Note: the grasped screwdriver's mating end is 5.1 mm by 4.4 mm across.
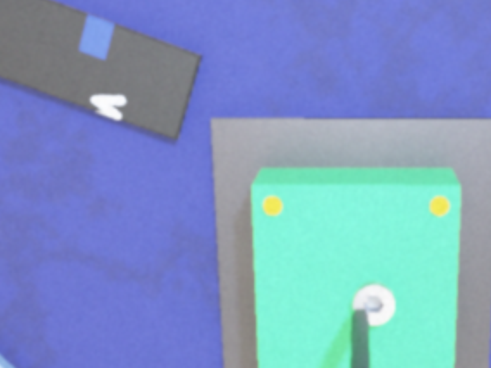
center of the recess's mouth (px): x=373, y=305
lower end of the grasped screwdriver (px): x=360, y=315
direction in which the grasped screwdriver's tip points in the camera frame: [0.00, -0.34, 0.94]
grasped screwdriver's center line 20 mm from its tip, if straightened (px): x=360, y=339
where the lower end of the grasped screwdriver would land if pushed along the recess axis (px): x=360, y=310
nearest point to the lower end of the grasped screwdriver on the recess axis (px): x=374, y=310

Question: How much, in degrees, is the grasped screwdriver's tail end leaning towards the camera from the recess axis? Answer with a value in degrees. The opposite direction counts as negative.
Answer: 1

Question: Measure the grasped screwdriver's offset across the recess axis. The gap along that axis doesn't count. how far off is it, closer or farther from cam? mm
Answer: farther, 1.4 mm

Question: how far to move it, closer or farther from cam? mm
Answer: closer, 1.4 mm

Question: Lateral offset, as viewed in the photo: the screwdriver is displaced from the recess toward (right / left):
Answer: Left
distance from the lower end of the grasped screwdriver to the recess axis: 4.1 mm
